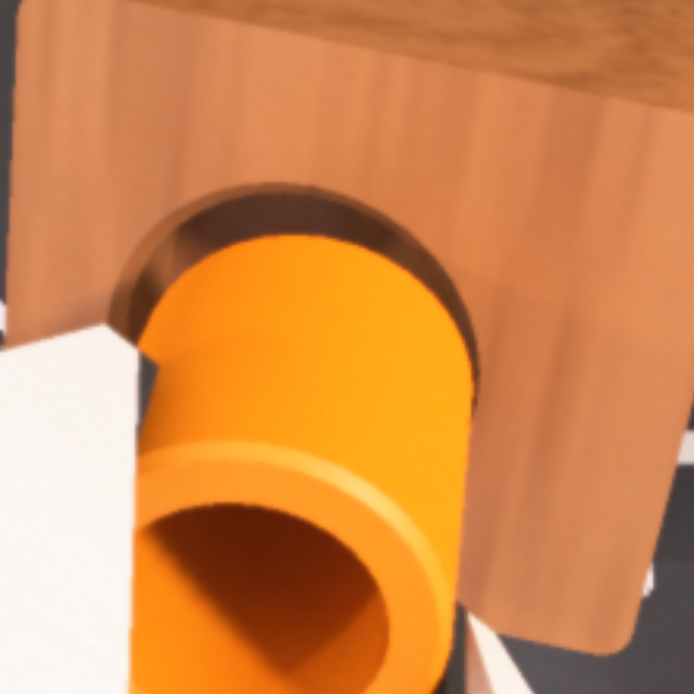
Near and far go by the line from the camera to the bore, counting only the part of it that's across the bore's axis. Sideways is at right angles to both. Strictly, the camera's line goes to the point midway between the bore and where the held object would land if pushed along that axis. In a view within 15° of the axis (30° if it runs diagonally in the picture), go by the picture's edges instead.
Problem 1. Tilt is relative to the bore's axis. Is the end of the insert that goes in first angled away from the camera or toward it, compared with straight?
toward
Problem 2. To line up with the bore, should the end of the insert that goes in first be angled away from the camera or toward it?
away
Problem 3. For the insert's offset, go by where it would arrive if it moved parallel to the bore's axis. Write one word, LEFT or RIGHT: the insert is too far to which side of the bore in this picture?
RIGHT
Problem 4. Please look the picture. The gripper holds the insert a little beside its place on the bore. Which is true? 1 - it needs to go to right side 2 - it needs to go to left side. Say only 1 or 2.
2
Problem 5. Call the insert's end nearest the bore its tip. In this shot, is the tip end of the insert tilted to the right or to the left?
It's tilted to the left.
